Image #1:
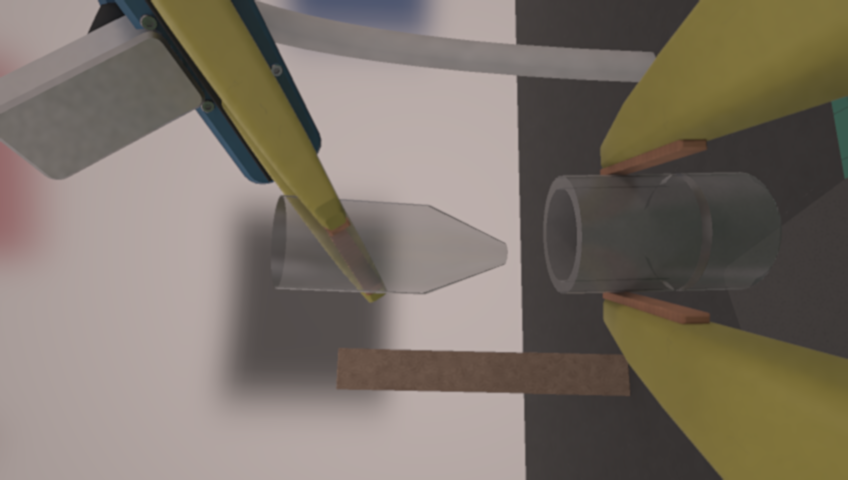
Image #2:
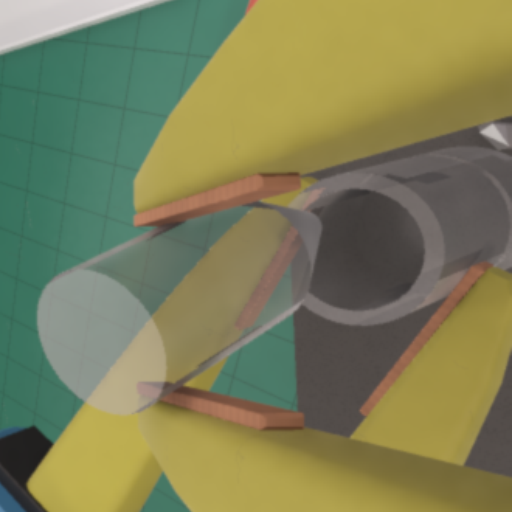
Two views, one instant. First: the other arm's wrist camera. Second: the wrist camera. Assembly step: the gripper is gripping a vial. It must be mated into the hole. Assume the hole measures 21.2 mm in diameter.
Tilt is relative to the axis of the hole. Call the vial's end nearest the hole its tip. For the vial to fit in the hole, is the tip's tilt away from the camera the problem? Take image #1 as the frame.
Yes
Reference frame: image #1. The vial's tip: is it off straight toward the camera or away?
Away, by 7°.
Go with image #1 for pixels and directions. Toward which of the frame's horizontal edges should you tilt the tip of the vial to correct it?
Toward the top edge
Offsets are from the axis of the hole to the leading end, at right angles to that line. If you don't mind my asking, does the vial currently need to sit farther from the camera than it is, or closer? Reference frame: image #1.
closer
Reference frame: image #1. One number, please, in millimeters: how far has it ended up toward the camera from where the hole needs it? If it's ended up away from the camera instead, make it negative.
-4.8 mm
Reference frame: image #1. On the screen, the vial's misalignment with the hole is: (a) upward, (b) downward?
(b) downward
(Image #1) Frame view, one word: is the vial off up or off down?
down
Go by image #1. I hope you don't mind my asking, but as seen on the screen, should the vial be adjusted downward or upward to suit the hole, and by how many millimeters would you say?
Upward, 4.1 mm
